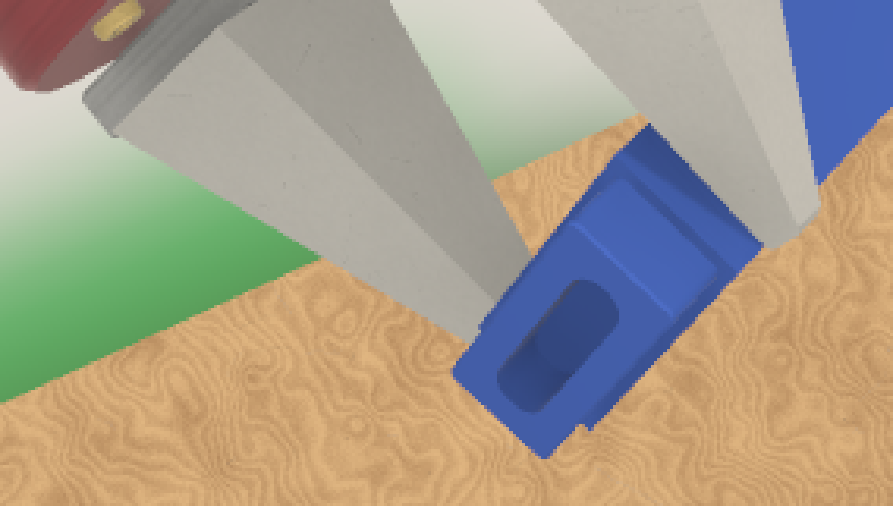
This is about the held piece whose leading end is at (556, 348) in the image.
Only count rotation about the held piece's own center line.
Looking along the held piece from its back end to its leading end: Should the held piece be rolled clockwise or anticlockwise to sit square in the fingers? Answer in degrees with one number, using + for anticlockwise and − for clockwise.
+12
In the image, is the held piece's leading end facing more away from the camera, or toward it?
Toward
